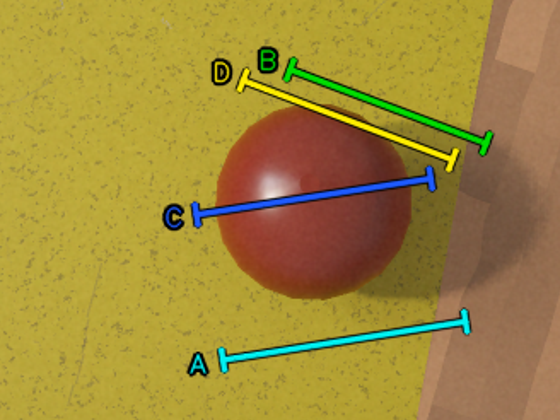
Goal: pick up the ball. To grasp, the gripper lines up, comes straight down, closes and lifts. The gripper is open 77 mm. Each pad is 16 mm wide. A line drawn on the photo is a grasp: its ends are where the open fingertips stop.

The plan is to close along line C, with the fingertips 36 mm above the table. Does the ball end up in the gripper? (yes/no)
yes
